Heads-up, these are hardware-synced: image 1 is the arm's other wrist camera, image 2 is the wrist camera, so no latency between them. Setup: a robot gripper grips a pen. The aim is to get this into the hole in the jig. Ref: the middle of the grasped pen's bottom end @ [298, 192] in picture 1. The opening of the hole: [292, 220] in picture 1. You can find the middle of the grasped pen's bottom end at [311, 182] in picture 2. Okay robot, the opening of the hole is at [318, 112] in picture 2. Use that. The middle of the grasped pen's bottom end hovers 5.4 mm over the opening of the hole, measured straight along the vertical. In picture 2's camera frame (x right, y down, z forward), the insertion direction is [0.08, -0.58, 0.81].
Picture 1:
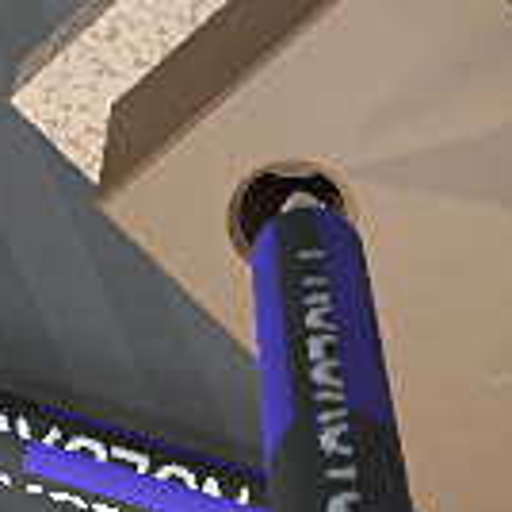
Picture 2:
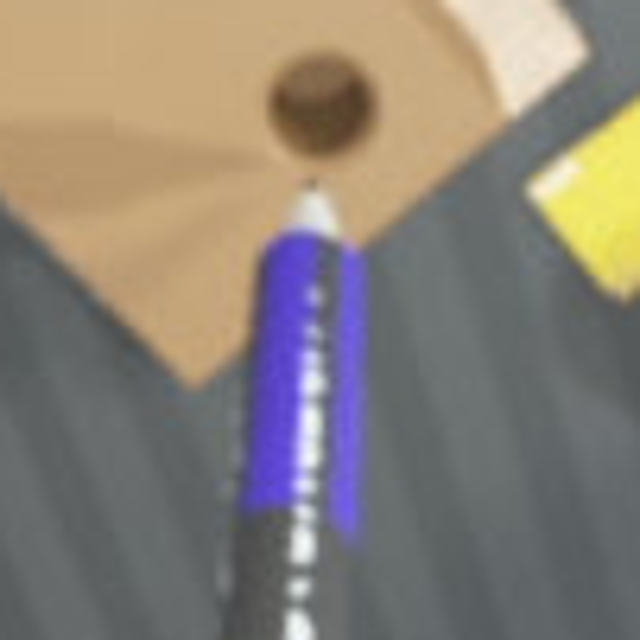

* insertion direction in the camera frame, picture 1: [0.08, -0.58, 0.81]
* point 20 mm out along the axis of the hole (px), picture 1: [289, 312]
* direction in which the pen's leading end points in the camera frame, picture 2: [0.13, -0.67, 0.73]

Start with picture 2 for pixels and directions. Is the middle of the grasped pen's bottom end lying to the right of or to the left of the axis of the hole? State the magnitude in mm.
left, 1.5 mm

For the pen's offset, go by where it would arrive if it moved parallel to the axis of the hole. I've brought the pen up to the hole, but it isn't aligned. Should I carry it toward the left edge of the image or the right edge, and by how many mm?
The right edge, 1.5 mm

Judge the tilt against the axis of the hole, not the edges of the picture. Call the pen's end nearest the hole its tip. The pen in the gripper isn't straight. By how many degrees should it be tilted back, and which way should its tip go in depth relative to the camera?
7°, tip away from the camera

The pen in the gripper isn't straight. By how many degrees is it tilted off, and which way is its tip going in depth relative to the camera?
7°, tip toward the camera

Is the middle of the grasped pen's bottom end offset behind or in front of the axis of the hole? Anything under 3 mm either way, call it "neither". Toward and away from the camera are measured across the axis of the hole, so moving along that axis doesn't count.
behind
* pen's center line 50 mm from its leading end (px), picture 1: [324, 384]
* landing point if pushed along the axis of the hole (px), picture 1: [299, 168]

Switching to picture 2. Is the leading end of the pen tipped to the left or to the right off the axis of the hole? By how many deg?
right, 4°

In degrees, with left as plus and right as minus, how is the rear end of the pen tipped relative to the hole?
+4°
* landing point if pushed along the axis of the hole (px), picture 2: [309, 165]
